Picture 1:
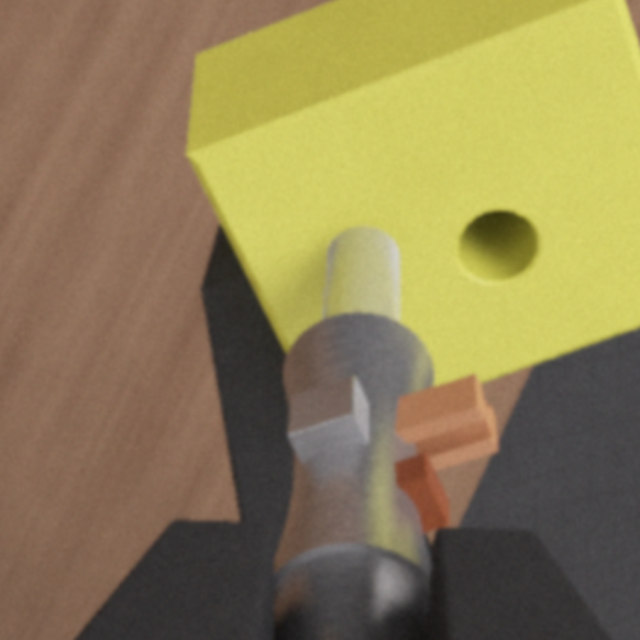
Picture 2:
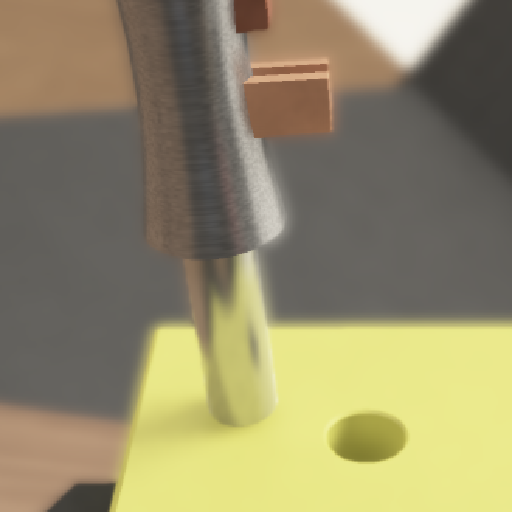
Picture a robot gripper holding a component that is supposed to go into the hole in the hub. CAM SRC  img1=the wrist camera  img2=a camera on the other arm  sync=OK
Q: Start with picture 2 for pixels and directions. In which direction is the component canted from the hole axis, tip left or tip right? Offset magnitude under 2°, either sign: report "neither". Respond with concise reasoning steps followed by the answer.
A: Tip at [243, 405]
30 mm back along its center line: [188, 45]
If it were straight, that would be at [217, 44]
The difference has a component of 29.3 px left
At about 15.31 px/mm, that's 29.3 / 15.31 = 1.9 mm
Its tail end leans asin(1.9 / 30) = 4° that way, so its tip points right
Answer: right
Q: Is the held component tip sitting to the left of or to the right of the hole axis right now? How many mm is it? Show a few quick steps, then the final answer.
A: Tip at [243, 405], hole at [365, 435]
Gap along the axis ≈ 0.3 mm
Pushed straight in, it lands at [243, 408]
Its miss has a component of 121.5 px left
Scale that way ≈ 12.29 px/mm
Offset = 121.5 / 12.29 = 9.9 mm
Answer: 9.9 mm left
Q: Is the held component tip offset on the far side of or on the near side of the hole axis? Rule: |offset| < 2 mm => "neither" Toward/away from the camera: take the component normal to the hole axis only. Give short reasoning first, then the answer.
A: Picture 2: tip at [243, 405], hole at [365, 435]
Picture 1: tip at [363, 256], hole at [498, 247]
Let g be the gap along the axis, d the offset away from picture 2's camera, and s the offset to the right in picture 2
s ≈ -9.9 mm
In picture 2 it looks 2.3 mm out along the axis: 0.77 g + 0.63 d + 0.05 s = 2.3
In picture 1 it looks -1.8 mm out along the axis: 0.48 g - 0.86 d - 0.16 s = -1.8
Solving: g = 0.3 mm, d = 4.1 mm
Answer: far side
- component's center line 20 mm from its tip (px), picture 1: [358, 401]
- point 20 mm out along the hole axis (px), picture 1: [529, 384]
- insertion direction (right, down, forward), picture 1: [-0.08, -0.56, 0.82]
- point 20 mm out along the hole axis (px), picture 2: [369, 210]
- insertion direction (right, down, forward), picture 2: [-0.01, 0.79, 0.61]
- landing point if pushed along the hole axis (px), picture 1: [362, 254]
